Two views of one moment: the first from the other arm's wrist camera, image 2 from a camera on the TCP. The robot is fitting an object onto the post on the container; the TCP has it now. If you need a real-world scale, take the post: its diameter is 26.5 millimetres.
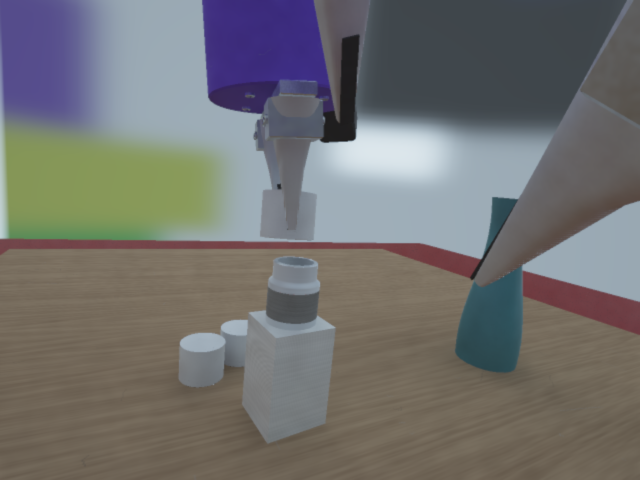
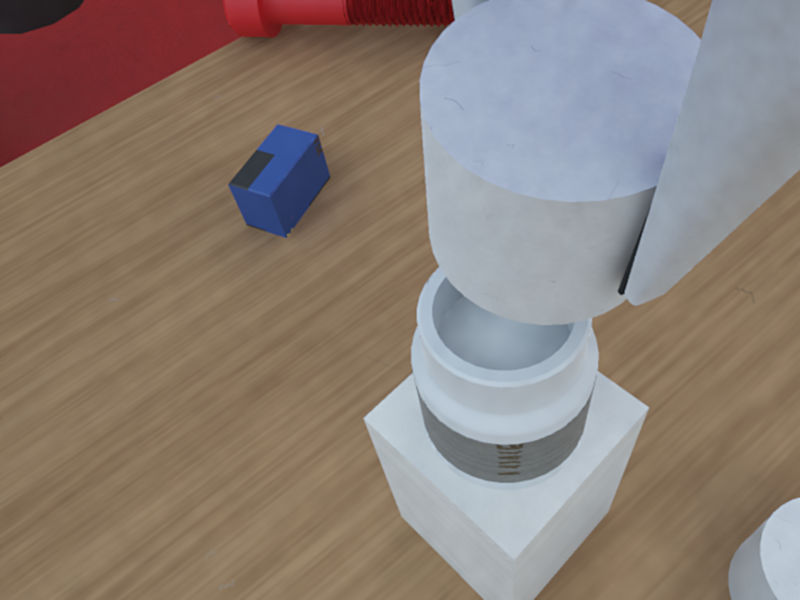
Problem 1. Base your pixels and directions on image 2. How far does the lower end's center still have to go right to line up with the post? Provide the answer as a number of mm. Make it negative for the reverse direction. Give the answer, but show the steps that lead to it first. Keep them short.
Lower end at (541, 225), post at (502, 308)
Gap along the axis ≈ 13.8 mm
Pushed straight on, it lands at (537, 284)
Its miss has a component of 33.6 px right
Scale that way ≈ 6.6 px/mm
Offset = 33.6 / 6.6 = 5.1 mm
=> -5.1
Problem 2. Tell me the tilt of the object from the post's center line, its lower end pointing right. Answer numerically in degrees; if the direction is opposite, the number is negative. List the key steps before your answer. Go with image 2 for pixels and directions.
Lower end at (541, 225)
20 mm back along its center line: (559, 123)
If it were straight, that would be at (549, 110)
The difference has a component of 10.7 px right
At about 8.98 px/mm, that's 10.7 / 8.98 = 1.2 mm
Its top leans asin(1.2 / 20) = 3° that way, so its lower end points left
=> -3
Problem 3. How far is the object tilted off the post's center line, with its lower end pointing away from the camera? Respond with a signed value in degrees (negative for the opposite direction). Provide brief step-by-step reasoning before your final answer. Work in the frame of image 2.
If it were straight, the object would be seen about 41° from end-on
It's seen about 35° from end-on
Its top leans 41 - 35 = 6° towards the camera, so its lower end points away from the camera
=> 6
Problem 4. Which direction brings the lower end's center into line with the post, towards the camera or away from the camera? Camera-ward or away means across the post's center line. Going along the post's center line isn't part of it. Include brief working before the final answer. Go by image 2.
Image 2: lower end at (541, 225), post at (502, 308)
Image 1: lower end at (287, 238), post at (296, 261)
Let g be the gap along the axis, d the offset away from image 2's camera, and s the offset to the right in image 2
s ≈ 5.1 mm
In image 2 it looks 11.5 mm out along the axis: 0.56 g + 0.83 d - 0.04 s = 11.5
In image 1 it looks 12.9 mm out along the axis: 0.98 g - 0.2 d + 0.08 s = 12.9
Solving: g = 13.7 mm, d = 4.8 mm
=> Towards
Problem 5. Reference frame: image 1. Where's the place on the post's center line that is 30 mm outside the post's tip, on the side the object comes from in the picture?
(300, 210)
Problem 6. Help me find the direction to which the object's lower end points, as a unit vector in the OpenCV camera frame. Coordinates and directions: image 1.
[-0.07, 1.00, 0.04]
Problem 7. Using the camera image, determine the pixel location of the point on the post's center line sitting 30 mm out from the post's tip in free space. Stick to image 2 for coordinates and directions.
(502, 164)
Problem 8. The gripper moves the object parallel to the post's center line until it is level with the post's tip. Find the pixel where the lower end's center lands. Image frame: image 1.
(285, 261)
